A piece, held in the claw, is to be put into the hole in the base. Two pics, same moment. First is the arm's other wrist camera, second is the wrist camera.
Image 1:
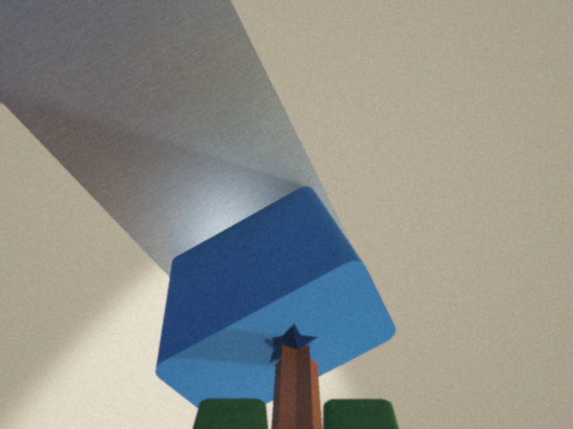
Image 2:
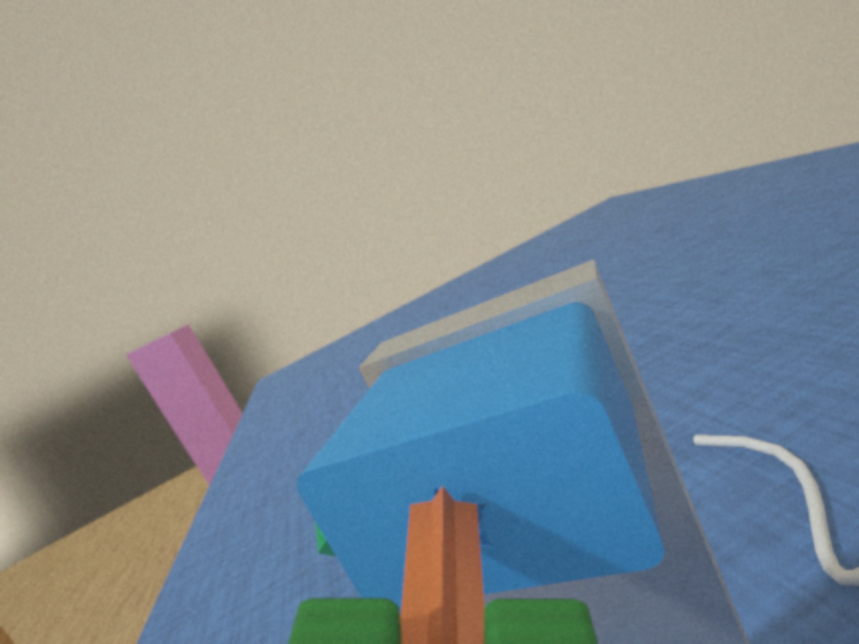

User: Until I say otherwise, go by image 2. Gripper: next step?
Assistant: Swing the piece's rear end 13.9 deg to the left, pivoting on its tip. Roll it 25.3 deg anticlockwise, as seen from its rear end. Shift the piece 2.0 mm to the right and 2.6 mm further from the camera. Then guide it straight in.
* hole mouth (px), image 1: (289, 345)
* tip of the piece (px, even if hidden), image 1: (296, 357)
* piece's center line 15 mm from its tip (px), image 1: (296, 424)
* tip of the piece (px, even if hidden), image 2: (443, 510)
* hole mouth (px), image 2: (454, 524)
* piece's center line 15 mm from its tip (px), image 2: (443, 609)
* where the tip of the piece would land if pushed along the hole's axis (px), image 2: (445, 505)
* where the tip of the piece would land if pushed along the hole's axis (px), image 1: (295, 353)
